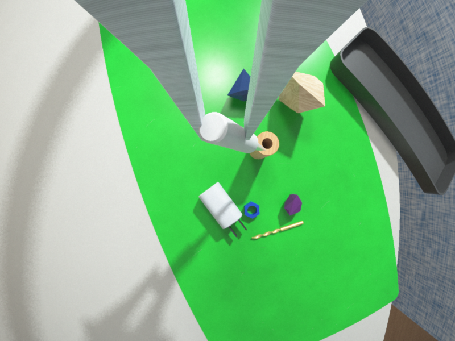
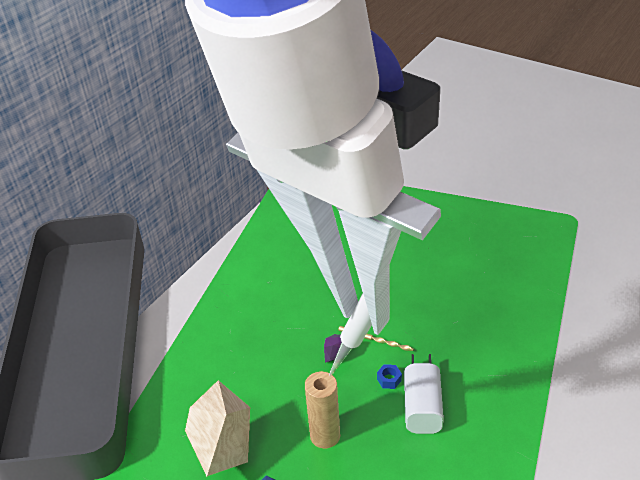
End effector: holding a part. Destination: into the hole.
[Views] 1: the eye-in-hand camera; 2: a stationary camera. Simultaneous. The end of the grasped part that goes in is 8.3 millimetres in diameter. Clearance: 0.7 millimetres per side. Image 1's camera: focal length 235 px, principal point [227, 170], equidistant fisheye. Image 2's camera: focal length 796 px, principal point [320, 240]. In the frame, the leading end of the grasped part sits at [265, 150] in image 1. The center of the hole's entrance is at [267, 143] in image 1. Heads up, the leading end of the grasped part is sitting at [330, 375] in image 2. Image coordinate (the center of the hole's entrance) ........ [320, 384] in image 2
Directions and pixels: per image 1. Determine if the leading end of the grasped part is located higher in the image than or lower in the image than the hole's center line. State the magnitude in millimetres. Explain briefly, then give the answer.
Tip at [265, 150], hole at [267, 143]
Gap along the axis ≈ 4.9 mm
Pushed straight in, it lands at [264, 150]
Its miss has a component of 7.3 px toward the bottom of the picture
Scale that way ≈ 1.14 px/mm
Offset = 7.3 / 1.14 = 6.4 mm
Answer: 6.4 mm lower

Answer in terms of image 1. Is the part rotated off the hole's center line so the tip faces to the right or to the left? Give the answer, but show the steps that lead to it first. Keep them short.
Tip at [265, 150]
50 mm back along its center line: [249, 143]
If it were straight, that would be at [277, 143]
The difference has a component of 27.3 px to the left
At about 1.53 px/mm, that's 27.3 / 1.53 = 17.8 mm
Its tail end leans asin(17.8 / 50) = 21° that way, so its tip points to the right
Answer: right
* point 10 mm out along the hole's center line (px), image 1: [269, 142]
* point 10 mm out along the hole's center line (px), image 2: [320, 374]
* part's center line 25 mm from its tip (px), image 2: [339, 358]
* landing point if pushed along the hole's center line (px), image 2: [330, 379]
